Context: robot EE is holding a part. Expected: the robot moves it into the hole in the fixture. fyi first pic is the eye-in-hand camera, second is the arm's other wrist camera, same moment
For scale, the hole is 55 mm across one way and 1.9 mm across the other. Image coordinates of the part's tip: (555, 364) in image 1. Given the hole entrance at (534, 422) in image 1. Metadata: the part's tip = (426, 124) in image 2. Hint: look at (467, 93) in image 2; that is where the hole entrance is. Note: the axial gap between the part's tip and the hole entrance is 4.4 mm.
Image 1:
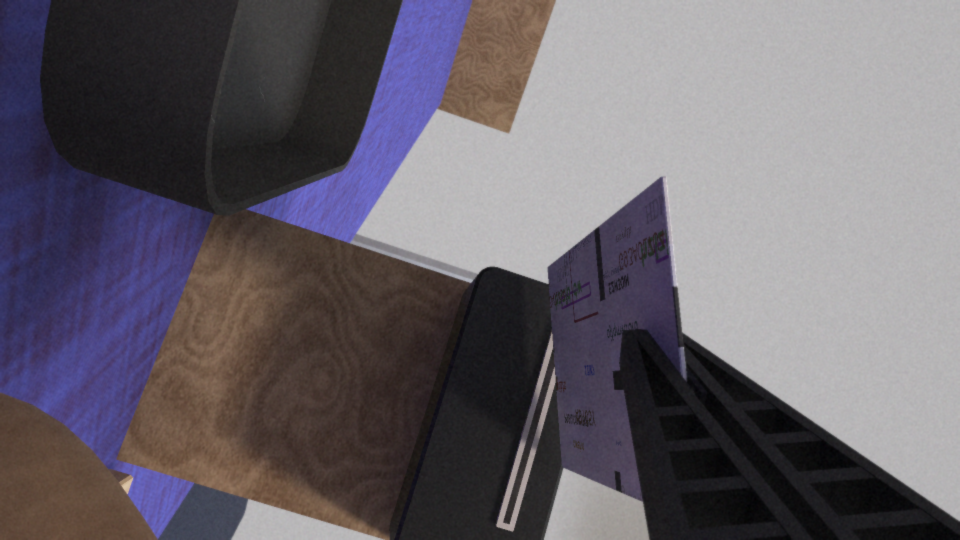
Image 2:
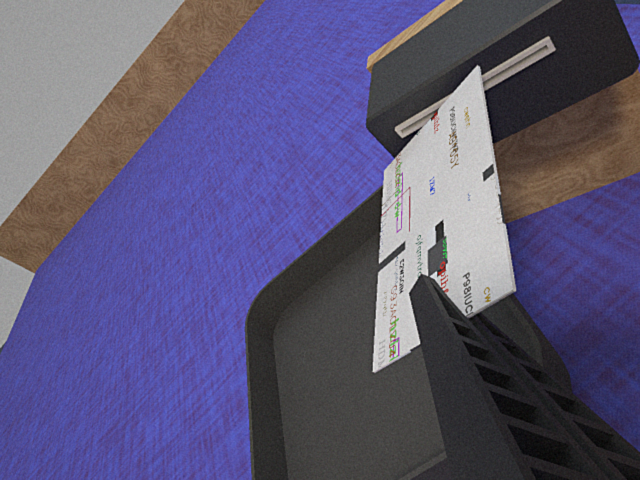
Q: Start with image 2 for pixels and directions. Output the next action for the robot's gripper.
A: Turn the part 20.5° clockwise, as seen from its tail end. Move the part 15 mm right and 7 mm closer to the camera. Then push it straight in.
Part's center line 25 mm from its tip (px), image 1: (579, 360)
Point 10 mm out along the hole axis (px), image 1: (542, 424)
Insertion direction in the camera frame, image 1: [-0.13, 0.17, 0.98]
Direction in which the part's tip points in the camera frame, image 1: [-0.12, 0.17, 0.98]
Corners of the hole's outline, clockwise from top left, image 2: (401, 129), (544, 45), (547, 50), (404, 133)
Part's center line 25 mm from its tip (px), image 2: (427, 171)
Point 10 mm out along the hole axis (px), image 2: (469, 110)
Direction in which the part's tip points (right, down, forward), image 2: [0.12, -0.77, 0.63]
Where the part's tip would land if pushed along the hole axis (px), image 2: (426, 116)
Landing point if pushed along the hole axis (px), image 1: (552, 365)
